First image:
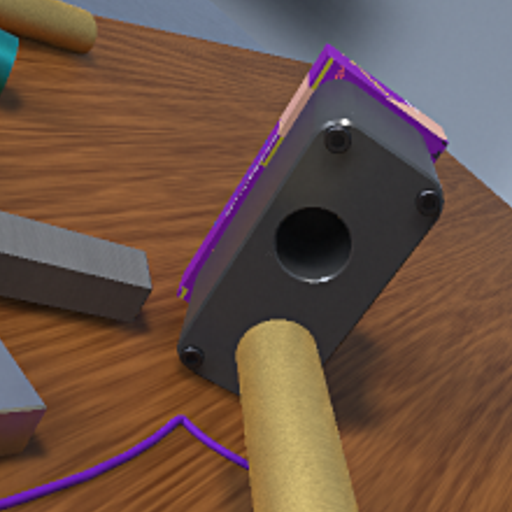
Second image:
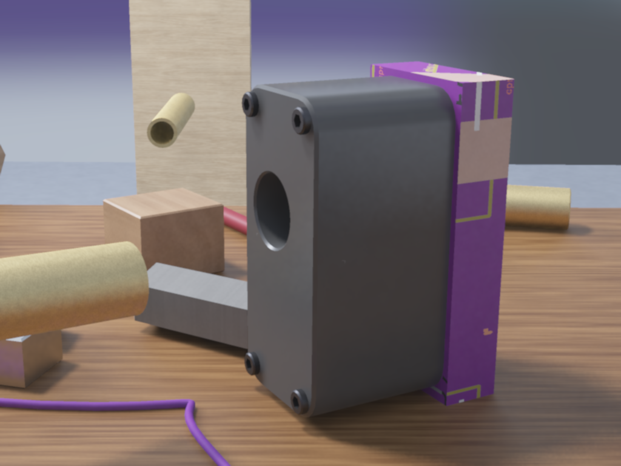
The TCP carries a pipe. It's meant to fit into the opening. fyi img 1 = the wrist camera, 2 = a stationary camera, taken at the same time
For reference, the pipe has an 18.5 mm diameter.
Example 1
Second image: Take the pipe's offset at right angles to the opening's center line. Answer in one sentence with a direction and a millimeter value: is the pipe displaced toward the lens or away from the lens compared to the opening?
It is displaced 5 mm away from the lens.
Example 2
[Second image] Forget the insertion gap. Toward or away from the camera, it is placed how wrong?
Too far away from the camera
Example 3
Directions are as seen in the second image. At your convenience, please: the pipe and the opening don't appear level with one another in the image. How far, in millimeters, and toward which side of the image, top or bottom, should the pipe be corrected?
Toward the top, 12 mm
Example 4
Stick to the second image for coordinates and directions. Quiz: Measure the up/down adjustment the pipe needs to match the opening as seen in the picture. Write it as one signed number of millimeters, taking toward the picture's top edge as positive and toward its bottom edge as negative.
+12 mm
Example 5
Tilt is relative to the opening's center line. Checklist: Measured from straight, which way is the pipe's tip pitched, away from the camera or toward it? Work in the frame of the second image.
The tip is pitched 8° away from the camera.
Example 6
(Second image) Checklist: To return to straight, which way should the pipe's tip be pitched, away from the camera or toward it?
The tip should be pitched 8° toward the camera.
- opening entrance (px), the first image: [313, 245]
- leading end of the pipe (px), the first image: [277, 354]
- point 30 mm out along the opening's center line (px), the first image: [312, 298]
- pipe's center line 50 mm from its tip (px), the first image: [304, 504]
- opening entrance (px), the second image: [271, 210]
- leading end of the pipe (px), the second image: [130, 278]
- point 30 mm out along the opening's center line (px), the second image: [162, 225]
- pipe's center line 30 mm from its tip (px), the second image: [12, 297]
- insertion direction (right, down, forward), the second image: [0.87, -0.13, 0.47]
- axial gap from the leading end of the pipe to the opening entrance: 38 mm
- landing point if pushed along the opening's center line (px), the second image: [269, 256]
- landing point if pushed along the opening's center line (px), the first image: [283, 280]
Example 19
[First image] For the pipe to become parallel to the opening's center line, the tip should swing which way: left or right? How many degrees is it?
right, 8°
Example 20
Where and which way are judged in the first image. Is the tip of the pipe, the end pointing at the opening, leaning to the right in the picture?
No
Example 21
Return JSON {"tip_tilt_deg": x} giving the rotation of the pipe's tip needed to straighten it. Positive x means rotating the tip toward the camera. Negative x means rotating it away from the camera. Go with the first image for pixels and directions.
{"tip_tilt_deg": -2}
